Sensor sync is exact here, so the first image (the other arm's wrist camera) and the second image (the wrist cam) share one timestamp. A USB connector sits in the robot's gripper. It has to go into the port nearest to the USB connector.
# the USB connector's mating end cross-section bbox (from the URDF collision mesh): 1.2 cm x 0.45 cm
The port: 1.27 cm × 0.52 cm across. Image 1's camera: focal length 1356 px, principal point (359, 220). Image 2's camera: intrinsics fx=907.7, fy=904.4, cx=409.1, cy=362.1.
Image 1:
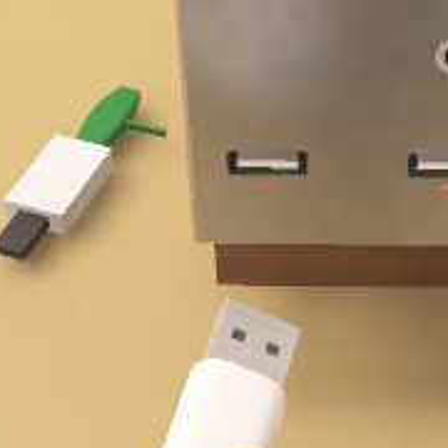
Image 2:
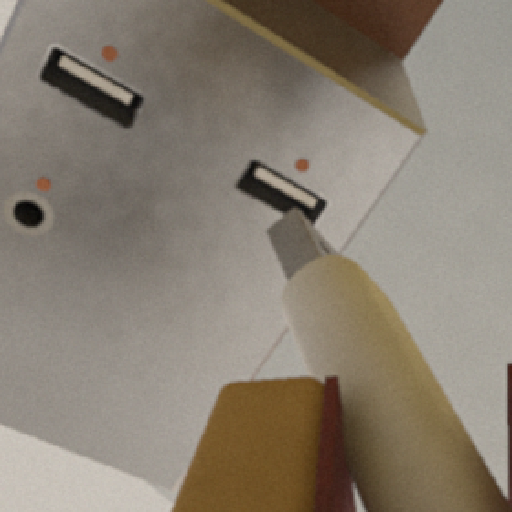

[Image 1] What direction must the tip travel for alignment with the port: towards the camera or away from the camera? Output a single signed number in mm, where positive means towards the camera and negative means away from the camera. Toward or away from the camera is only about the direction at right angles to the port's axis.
6.3
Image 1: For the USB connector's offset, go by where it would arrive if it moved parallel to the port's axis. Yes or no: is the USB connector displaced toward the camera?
No
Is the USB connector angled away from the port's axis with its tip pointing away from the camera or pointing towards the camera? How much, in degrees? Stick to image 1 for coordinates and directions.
5° towards
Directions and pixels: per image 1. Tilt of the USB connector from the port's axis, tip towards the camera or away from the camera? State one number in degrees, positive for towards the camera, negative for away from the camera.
5
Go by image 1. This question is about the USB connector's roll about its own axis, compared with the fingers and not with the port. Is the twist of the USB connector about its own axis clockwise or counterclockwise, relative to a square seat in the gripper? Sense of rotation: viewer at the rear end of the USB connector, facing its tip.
Counterclockwise
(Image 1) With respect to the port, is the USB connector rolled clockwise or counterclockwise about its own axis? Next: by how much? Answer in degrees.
21° clockwise
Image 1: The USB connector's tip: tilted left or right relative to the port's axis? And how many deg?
12° right
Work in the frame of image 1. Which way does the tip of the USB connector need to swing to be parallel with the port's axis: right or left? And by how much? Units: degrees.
12° left
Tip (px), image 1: (260, 319)
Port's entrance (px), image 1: (266, 163)
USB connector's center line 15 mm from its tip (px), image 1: (233, 401)
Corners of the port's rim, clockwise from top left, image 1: (226, 150), (306, 151), (306, 175), (227, 174)
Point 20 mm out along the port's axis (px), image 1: (262, 251)
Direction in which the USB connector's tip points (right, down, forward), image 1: [0.20, -0.72, 0.67]
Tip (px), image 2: (310, 251)
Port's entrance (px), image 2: (283, 194)
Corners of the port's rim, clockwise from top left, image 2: (253, 158), (330, 201), (311, 229), (235, 187)
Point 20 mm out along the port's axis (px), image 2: (283, 259)
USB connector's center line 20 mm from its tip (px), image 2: (359, 349)
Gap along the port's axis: 28.0 mm
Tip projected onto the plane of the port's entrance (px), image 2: (306, 159)
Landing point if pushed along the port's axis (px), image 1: (267, 192)
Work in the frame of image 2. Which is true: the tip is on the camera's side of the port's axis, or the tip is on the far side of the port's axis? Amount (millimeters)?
5.3 mm to the camera's side
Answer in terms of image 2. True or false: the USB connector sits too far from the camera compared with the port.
False
